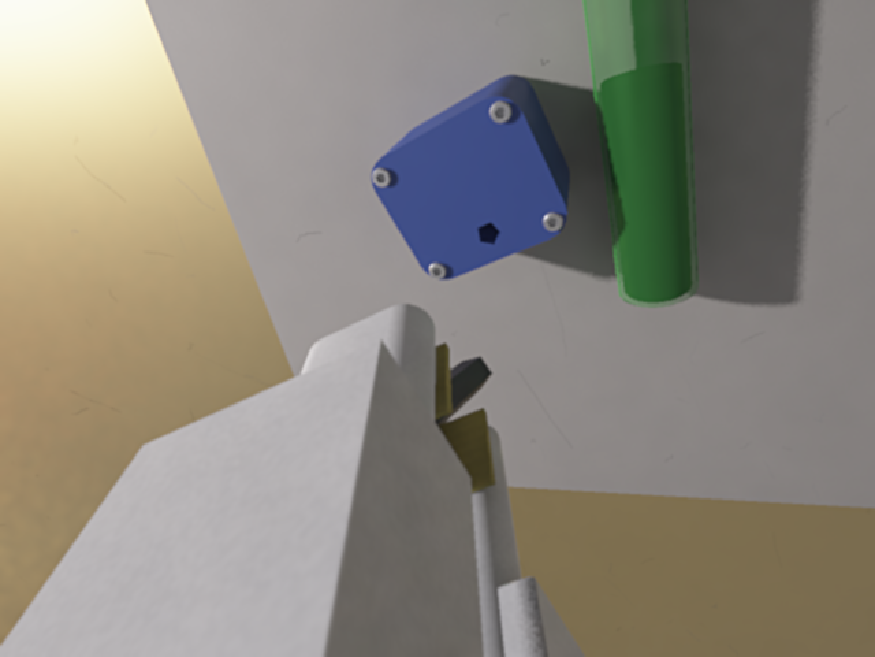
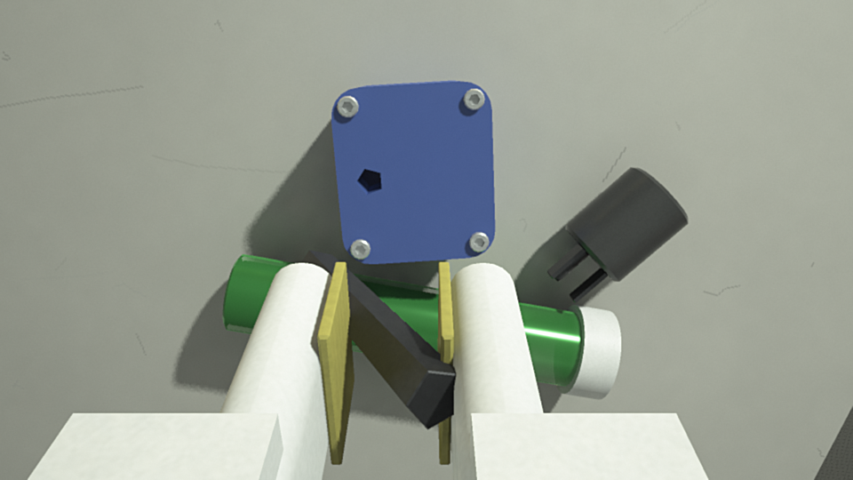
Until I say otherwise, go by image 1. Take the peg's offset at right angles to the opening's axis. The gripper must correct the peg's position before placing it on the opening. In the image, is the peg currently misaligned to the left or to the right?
To the right
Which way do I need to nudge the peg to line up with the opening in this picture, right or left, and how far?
Left, 8.5 mm
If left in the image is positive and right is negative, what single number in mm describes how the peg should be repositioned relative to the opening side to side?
+8.5 mm
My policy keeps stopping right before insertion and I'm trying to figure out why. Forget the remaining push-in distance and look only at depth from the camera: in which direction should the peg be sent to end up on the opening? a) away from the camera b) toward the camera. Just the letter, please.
b
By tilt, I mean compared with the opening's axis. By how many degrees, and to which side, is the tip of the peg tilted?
15° to the right
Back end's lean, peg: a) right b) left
b
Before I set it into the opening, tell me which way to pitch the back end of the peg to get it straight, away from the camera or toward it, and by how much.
Away from the camera by 18°
